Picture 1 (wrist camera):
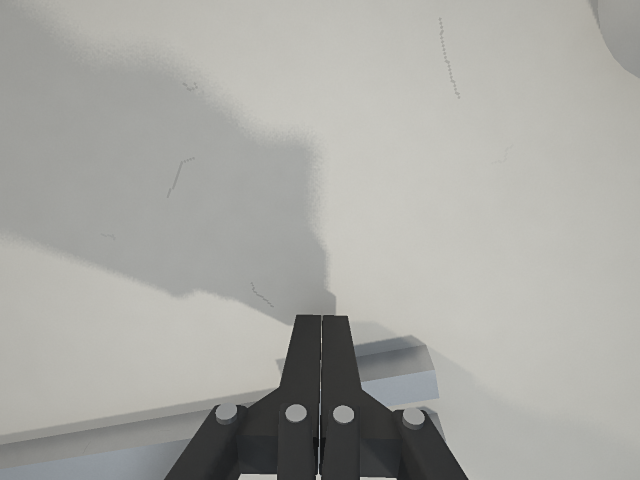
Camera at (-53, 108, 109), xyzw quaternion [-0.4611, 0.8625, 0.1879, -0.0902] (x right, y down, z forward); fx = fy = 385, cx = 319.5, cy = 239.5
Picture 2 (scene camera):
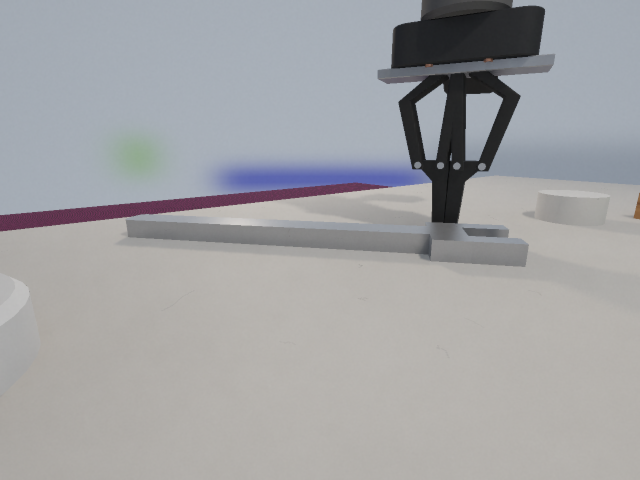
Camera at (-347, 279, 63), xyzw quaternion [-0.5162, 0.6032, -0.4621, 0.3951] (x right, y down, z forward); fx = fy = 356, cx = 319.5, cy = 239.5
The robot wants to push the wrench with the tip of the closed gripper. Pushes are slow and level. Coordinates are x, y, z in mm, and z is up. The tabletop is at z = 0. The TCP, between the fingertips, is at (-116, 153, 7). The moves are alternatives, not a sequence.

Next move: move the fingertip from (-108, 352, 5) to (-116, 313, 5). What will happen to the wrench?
It slides along with almost no turn.

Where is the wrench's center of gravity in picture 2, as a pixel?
(321, 234)

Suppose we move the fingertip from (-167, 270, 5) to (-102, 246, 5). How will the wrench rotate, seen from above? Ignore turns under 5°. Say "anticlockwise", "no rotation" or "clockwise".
clockwise

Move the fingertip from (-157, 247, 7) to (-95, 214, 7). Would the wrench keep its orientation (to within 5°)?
No.

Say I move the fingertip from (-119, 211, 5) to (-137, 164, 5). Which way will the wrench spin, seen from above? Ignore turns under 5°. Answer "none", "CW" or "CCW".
none

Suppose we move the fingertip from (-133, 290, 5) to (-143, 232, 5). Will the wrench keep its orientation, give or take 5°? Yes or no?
Yes

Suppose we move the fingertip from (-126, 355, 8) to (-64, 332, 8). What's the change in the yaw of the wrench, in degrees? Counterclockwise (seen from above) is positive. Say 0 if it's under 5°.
-16

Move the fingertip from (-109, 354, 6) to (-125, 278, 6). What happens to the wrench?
It slides along with almost no turn.

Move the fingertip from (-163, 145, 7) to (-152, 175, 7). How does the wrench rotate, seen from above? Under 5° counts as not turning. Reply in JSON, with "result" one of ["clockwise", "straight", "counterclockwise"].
{"result": "straight"}
